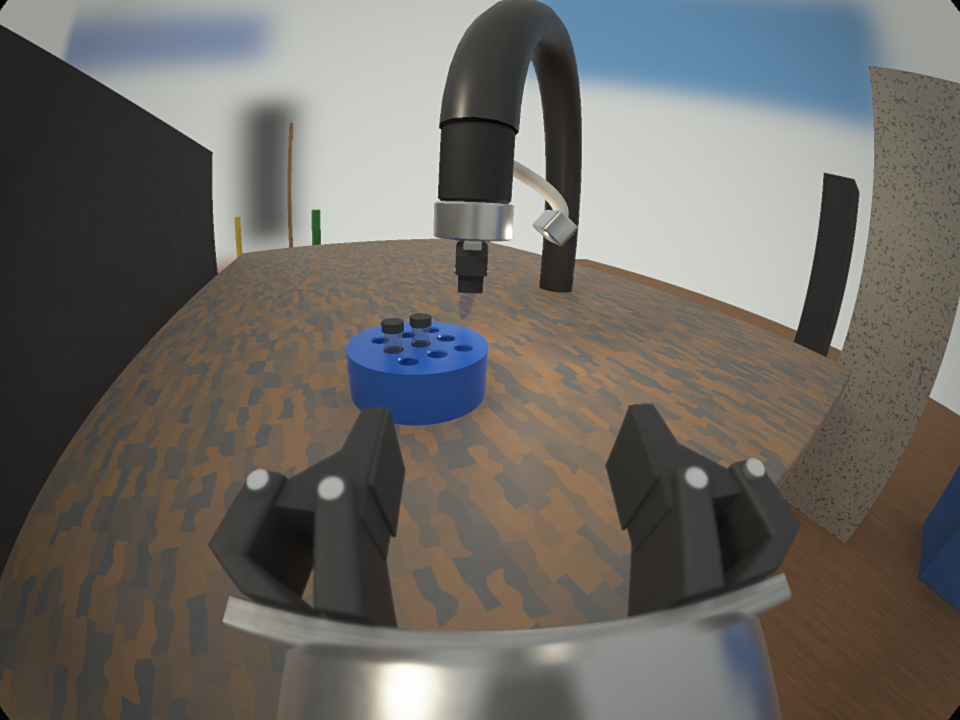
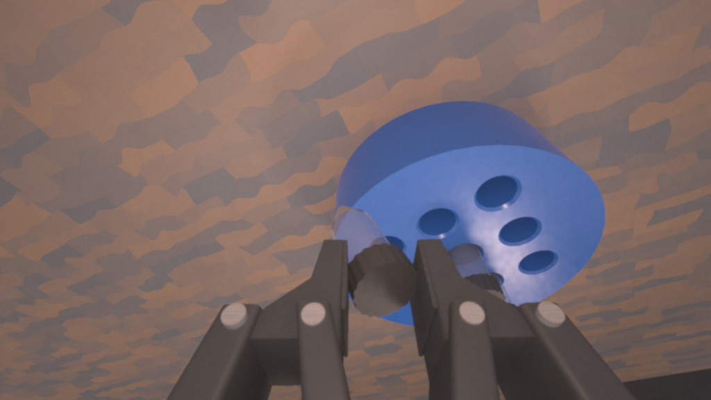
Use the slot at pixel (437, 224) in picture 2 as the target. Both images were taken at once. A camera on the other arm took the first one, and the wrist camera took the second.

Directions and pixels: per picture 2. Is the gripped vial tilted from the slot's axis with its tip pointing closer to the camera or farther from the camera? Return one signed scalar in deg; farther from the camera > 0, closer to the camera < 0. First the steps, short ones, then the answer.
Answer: If it were straight, the gripped vial would be seen about 40° from end-on
It's seen about 32° from end-on
Its rear end leans 40 - 32 = 8° closer to the camera, so its tip points farther from the camera
=> 8

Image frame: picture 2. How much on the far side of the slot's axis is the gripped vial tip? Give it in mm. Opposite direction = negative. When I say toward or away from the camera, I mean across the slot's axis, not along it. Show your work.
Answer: Picture 2: tip at [342, 209], slot at [437, 224]
Picture 1: tip at [462, 318], slot at [445, 338]
Let g be the gap along the axis, d the offset away from picture 2's camera, and s the offset to the right in picture 2
s ≈ -37.0 mm
In picture 2 it looks -15.2 mm out along the axis: 0.71 g + 0.69 d + 0.14 s = -15.2
In picture 1 it looks 15.9 mm across the axis (right is positive): -0.99 d + 0.13 s = 15.9
Solving: g = 6.2 mm, d = -20.9 mm
=> -20.9

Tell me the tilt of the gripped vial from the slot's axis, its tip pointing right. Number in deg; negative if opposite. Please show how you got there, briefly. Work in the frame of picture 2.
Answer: Tip at [342, 209]
30 mm back along its center line: [368, 257]
If it were straight, that would be at [338, 274]
The difference has a component of 32.6 px right
At about 3.32 px/mm, that's 32.6 / 3.32 = 9.8 mm
Its rear end leans asin(9.8 / 30) = 19° that way, so its tip points left
=> -19
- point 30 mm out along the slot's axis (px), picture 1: [446, 305]
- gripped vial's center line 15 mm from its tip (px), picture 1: [465, 306]
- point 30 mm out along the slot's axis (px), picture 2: [457, 283]
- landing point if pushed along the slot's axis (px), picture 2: [342, 199]
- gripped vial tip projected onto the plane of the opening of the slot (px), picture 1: [462, 324]

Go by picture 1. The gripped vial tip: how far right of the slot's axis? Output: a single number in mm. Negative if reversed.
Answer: 15.0

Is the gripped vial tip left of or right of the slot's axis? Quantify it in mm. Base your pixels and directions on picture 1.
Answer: 15.0 mm right
